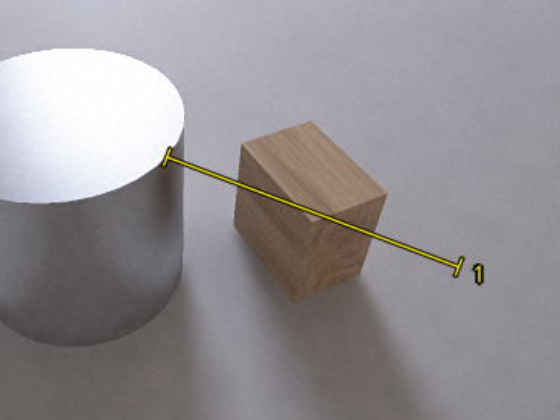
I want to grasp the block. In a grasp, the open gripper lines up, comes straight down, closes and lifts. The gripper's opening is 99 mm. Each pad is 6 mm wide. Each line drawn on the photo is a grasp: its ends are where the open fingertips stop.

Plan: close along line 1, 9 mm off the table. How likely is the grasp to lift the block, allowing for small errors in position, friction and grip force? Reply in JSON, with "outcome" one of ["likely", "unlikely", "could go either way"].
{"outcome": "unlikely"}
